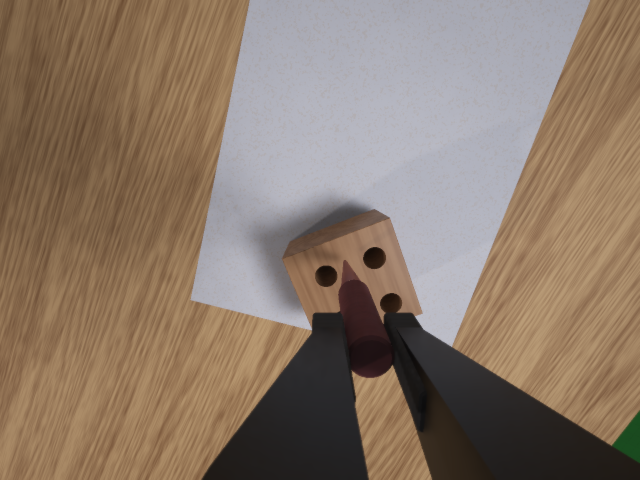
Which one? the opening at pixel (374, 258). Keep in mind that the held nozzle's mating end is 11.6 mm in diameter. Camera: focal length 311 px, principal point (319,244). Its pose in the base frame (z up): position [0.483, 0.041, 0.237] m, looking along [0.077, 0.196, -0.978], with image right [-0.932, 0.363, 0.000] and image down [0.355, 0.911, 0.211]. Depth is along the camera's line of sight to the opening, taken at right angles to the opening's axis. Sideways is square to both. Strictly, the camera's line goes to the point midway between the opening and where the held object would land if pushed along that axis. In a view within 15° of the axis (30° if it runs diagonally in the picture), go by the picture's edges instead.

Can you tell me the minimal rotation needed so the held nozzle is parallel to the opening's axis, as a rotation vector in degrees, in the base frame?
[0, -1, 0]
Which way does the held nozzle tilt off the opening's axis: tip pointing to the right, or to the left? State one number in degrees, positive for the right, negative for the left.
1
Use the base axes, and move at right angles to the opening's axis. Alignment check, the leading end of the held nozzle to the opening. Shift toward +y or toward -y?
+y
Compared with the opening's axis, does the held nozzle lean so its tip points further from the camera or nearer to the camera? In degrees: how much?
0 degrees
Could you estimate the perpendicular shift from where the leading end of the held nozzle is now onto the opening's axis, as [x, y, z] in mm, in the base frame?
[-17.5, 5.9, 0.0]
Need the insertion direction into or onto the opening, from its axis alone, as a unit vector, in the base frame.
[0.00, 0.00, -1.00]
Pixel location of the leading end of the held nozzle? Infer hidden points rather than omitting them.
(345,261)
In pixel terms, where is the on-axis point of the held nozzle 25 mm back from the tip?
(348,274)
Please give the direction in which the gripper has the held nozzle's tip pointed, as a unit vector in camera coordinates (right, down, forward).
[0.01, -0.22, 0.98]
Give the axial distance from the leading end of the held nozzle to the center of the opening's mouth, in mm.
5.4
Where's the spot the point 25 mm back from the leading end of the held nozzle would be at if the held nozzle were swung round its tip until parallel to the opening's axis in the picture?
(349,274)
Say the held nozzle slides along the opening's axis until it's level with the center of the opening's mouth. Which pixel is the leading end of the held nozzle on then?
(344,259)
